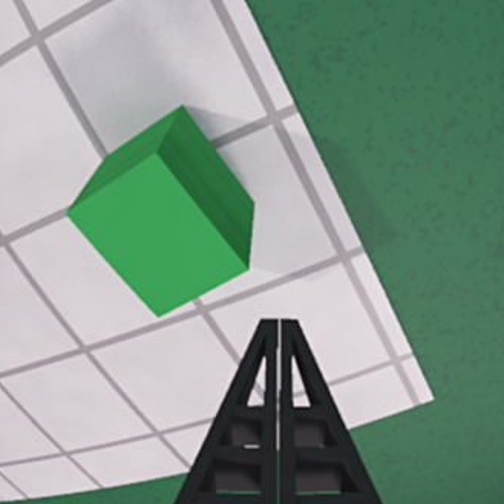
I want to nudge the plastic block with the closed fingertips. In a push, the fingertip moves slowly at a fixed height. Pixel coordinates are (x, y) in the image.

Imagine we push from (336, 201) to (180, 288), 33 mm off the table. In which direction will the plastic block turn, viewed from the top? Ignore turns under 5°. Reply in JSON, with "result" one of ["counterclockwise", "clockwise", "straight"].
{"result": "clockwise"}

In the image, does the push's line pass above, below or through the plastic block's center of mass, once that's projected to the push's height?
Below it

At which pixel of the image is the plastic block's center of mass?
(168, 208)
